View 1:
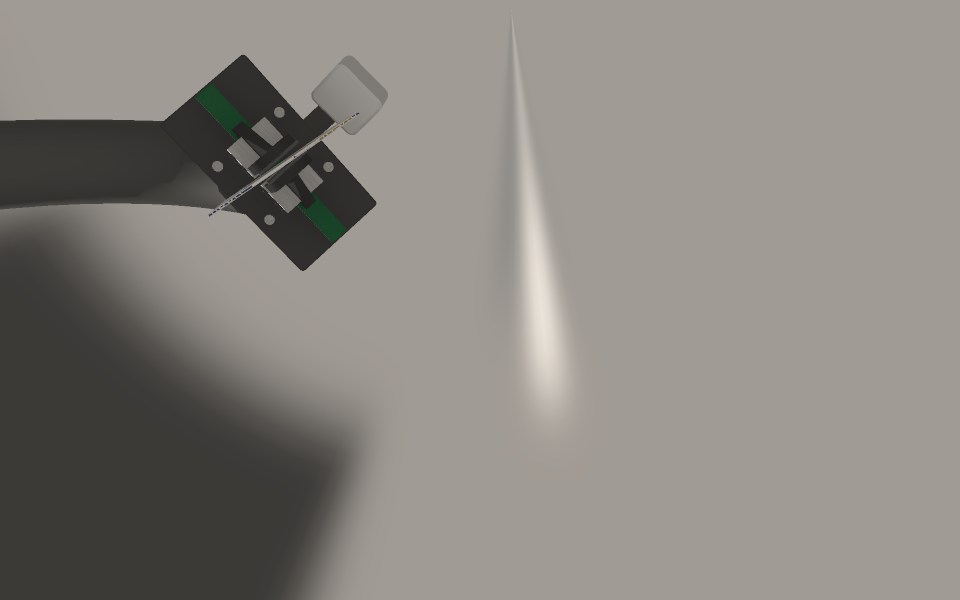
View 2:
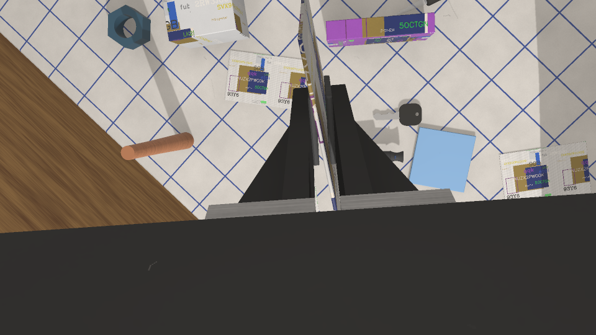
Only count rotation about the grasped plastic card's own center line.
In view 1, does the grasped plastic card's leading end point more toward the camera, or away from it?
Toward
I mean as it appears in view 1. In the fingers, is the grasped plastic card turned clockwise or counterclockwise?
Clockwise
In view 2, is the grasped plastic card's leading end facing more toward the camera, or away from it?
Away
